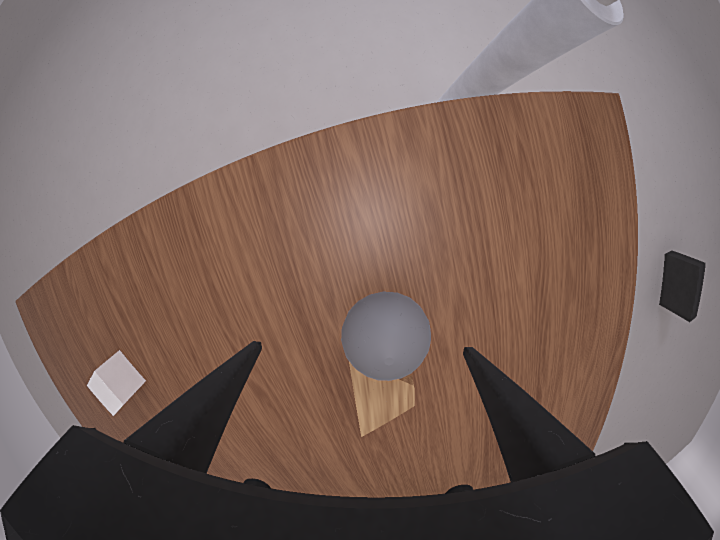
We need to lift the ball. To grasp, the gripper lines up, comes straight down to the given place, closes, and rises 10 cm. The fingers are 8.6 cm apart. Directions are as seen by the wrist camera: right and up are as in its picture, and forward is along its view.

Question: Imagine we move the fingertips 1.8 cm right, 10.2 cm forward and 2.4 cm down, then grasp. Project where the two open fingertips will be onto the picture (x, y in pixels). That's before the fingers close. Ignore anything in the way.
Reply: (329, 342) and (439, 343)

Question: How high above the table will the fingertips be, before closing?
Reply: 4.4 cm

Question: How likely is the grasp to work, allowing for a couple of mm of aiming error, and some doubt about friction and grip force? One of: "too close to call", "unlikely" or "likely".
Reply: likely
